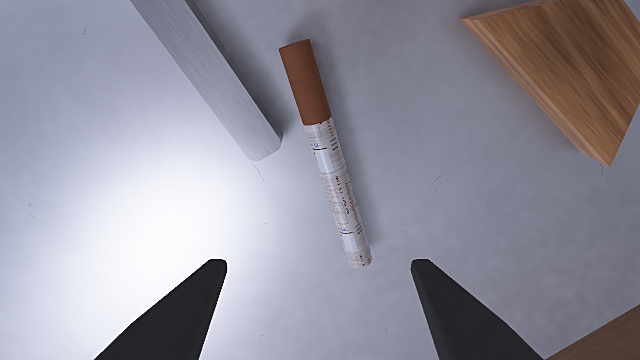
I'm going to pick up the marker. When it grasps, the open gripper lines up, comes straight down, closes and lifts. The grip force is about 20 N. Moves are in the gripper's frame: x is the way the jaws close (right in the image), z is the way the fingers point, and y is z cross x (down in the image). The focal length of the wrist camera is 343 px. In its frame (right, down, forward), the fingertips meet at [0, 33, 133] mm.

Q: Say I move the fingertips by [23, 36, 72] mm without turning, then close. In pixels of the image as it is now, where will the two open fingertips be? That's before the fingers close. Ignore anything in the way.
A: [298, 234] and [412, 234]

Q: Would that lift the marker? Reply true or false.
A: false

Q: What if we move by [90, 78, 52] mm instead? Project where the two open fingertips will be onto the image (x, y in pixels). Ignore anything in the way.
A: [406, 309] and [520, 309]

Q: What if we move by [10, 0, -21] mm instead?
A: [241, 308] and [456, 308]
